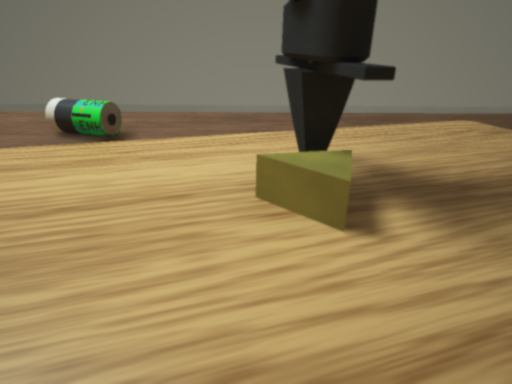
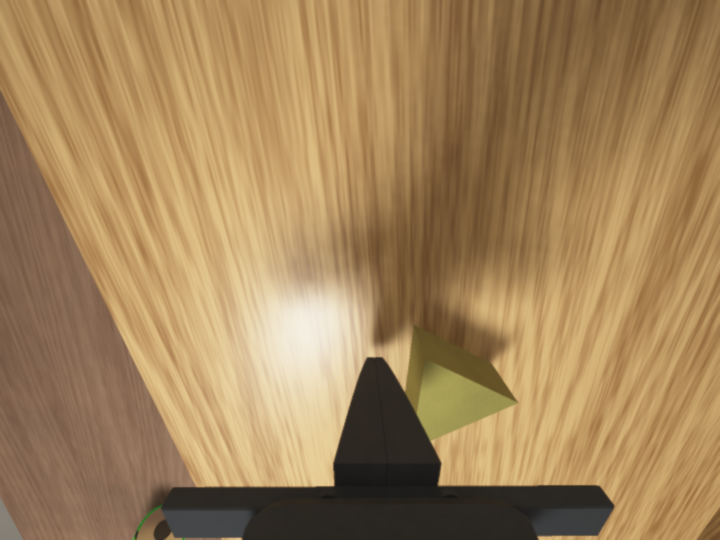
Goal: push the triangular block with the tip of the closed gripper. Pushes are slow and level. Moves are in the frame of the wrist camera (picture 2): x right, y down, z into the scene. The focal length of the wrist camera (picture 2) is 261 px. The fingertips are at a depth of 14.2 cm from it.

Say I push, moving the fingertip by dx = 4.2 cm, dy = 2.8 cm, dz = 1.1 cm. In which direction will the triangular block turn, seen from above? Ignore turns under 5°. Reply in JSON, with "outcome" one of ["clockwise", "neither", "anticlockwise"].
{"outcome": "anticlockwise"}

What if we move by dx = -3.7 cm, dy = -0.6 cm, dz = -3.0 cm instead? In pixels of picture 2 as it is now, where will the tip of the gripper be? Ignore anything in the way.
(290, 374)

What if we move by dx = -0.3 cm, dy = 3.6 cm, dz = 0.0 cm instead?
(368, 428)
